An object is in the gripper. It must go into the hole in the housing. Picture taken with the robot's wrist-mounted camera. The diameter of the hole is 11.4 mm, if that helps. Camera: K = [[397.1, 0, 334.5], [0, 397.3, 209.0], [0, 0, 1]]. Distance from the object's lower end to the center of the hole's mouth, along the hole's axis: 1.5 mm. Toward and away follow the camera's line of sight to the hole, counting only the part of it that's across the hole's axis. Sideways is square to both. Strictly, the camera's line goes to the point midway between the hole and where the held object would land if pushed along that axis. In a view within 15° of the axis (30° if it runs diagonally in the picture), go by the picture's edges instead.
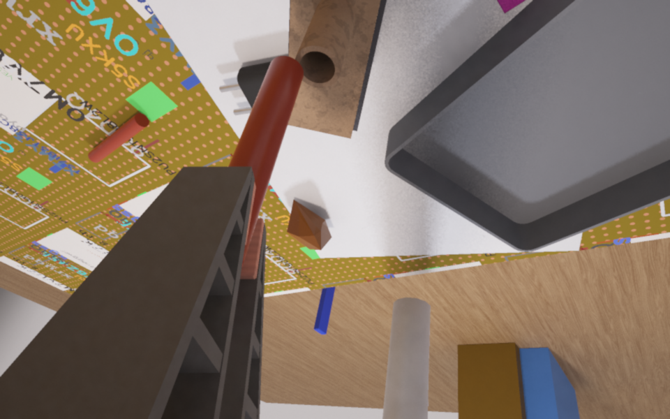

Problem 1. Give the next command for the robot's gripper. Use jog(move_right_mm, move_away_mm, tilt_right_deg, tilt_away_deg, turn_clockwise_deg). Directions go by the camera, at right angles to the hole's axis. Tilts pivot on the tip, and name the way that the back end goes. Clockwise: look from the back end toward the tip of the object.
jog(8.5, -4.9, -2, -1, 0)

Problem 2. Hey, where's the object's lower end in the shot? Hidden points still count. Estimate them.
(286, 71)

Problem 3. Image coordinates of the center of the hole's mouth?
(317, 67)

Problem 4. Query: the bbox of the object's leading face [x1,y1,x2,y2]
[269, 55, 303, 85]

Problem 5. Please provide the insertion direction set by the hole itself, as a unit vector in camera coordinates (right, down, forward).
[0.18, -0.79, 0.59]

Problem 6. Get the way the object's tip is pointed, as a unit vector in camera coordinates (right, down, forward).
[0.15, -0.81, 0.57]

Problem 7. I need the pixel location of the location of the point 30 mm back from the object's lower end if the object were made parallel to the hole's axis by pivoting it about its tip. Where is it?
(259, 134)

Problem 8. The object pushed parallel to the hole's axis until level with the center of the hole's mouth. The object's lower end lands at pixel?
(287, 68)
